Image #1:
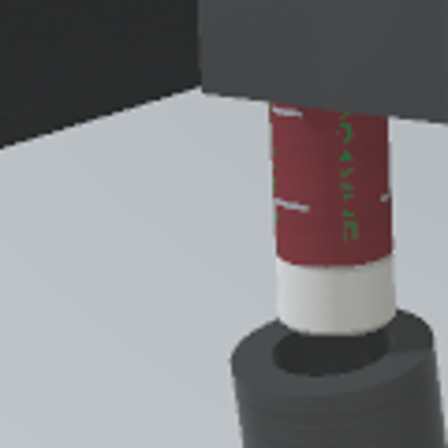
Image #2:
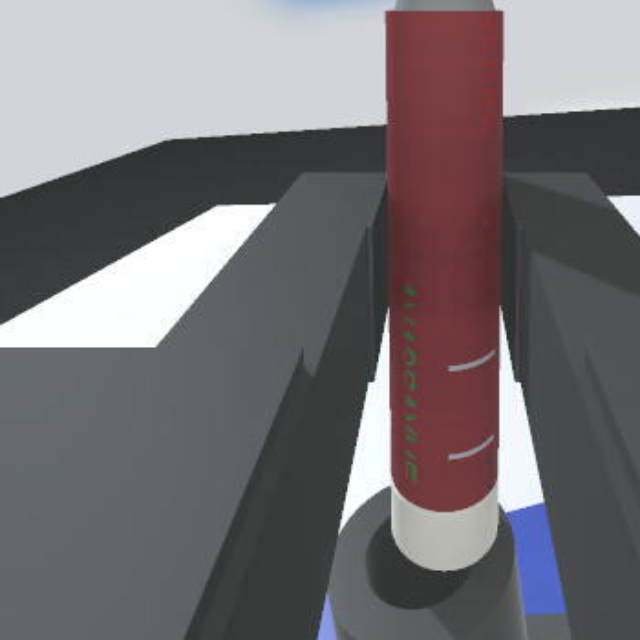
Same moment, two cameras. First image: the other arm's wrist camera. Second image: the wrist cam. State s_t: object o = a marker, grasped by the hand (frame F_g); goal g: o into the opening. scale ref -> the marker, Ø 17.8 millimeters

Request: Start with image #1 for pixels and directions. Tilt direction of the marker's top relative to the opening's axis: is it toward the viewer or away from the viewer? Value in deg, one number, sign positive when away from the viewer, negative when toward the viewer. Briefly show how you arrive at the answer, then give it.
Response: Leading end at (337, 319)
30 mm back along its center line: (329, 127)
If it were straight, that would be at (312, 134)
The difference has a component of 6.3 px away from the viewer
At about 2.11 px/mm, that's 6.3 / 2.11 = 3.0 mm
Its top leans asin(3.0 / 30) = 6° that way, so its leading end points toward the viewer
=> 6
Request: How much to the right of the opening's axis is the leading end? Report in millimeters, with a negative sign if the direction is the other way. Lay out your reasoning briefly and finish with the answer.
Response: Leading end at (337, 319), opening at (331, 347)
Gap along the axis ≈ 2.4 mm
Pushed straight in, it lands at (339, 334)
Its miss has a component of 9.8 px to the right
Scale that way ≈ 6.6 px/mm
Offset = 9.8 / 6.6 = 1.5 mm
=> 1.5
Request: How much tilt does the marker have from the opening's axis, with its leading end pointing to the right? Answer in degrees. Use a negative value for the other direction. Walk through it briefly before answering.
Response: Leading end at (337, 319)
30 mm back along its center line: (329, 127)
If it were straight, that would be at (312, 134)
The difference has a component of 17.9 px to the right
At about 6.7 px/mm, that's 17.9 / 6.7 = 2.7 mm
Its top leans asin(2.7 / 30) = 5° that way, so its leading end points to the left
=> -5
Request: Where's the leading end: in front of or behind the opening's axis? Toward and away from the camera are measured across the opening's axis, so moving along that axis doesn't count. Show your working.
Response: Image #1: leading end at (337, 319), opening at (331, 347)
Image #2: leading end at (444, 524), opening at (421, 550)
Let g be the gap along the axis, d the offset away from image #1's camera, and s the offset to the right in image #1
s ≈ 1.5 mm
In image #1 it looks 4.0 mm out along the axis: 0.91 g + 0.42 d = 4.0
In image #2 it looks 4.5 mm across the axis (right is positive): 0.85 d + 0.52 s = 4.5
Solving: g = 2.4 mm, d = 4.4 mm
=> Behind
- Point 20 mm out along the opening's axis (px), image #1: (314, 224)
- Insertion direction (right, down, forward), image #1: [0.13, 0.96, 0.25]
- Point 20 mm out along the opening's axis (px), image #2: (404, 439)
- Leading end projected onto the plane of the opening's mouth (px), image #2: (446, 537)
